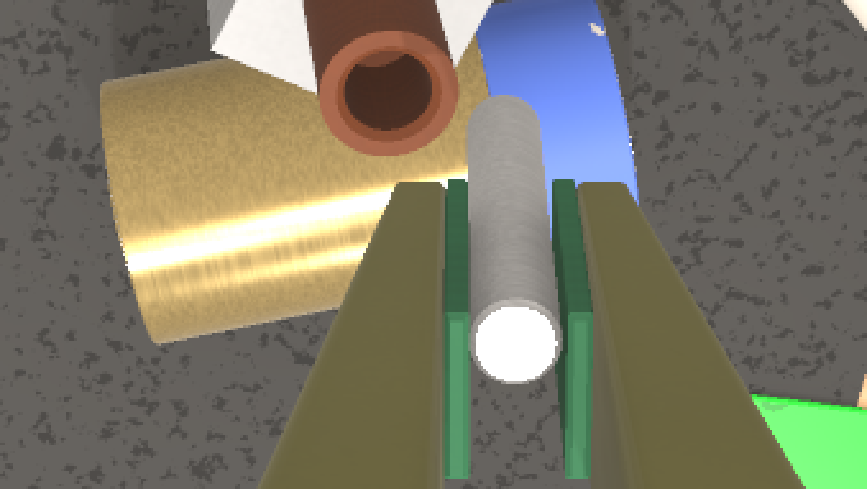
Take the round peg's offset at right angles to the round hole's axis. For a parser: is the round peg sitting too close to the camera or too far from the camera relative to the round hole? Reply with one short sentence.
It is too far from the camera.
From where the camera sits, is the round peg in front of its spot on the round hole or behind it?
behind
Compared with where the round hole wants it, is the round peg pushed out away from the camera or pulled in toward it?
Pushed out
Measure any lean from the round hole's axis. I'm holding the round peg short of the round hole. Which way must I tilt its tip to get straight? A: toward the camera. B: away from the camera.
A
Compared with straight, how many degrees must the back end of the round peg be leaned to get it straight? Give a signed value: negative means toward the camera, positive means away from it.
+11°
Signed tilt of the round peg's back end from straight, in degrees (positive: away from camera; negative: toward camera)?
-11°
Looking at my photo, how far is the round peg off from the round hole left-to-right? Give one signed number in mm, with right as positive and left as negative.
+8.8 mm
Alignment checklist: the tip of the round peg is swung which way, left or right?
right
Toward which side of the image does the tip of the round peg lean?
Right
